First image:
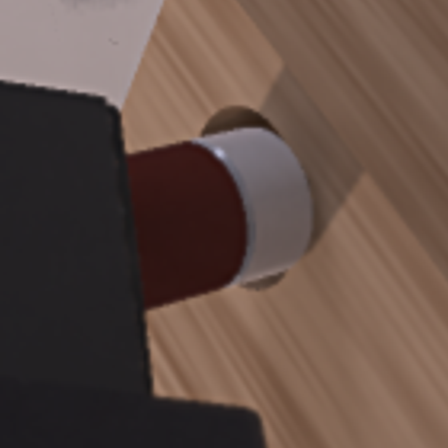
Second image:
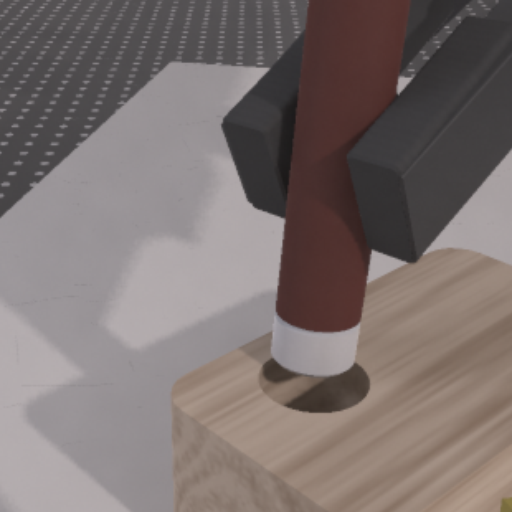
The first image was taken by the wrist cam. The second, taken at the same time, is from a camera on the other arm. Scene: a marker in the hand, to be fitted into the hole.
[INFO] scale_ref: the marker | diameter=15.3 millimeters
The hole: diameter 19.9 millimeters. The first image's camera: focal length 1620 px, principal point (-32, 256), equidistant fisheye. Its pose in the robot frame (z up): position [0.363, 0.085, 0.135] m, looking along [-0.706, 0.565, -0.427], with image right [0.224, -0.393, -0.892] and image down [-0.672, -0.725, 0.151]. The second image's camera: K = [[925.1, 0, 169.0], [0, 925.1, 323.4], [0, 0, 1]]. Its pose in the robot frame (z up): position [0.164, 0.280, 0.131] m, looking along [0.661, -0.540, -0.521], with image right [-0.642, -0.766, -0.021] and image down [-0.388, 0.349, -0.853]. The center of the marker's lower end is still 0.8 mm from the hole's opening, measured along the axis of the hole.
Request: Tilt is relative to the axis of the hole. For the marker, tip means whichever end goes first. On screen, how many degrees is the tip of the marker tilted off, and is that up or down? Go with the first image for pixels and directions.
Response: 3.7°, up
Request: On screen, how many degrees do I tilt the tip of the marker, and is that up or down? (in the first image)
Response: 3.7°, down
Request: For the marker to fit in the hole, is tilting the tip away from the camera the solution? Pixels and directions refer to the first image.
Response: No
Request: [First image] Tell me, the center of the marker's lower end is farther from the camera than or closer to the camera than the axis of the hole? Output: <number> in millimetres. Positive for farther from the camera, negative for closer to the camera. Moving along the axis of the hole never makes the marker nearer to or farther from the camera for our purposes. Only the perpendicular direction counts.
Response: -5.5
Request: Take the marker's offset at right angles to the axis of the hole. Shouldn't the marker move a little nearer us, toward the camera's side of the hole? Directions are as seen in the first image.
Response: No
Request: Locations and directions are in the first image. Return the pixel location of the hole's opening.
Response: (244, 198)
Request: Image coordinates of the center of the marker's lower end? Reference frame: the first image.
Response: (269, 198)
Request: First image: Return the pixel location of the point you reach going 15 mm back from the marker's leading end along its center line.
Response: (155, 227)
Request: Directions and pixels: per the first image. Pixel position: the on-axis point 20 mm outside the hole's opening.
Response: (83, 224)
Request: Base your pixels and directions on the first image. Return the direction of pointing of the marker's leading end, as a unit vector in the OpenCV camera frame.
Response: [0.85, -0.21, 0.49]
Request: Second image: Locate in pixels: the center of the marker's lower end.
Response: (312, 359)
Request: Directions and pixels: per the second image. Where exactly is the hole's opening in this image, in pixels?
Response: (313, 379)
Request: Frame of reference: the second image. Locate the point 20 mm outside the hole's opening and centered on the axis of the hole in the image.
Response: (320, 281)
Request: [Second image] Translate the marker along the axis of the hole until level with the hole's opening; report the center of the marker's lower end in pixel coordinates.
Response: (311, 362)
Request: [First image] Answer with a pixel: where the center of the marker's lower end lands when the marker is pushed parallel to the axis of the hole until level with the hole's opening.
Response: (274, 197)
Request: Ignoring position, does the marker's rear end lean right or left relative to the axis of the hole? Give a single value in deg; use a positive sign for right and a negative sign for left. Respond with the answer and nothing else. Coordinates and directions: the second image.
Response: 2.9
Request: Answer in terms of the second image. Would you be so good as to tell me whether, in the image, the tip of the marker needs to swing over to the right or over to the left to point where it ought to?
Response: It needs to swing 2.9° over to the right.
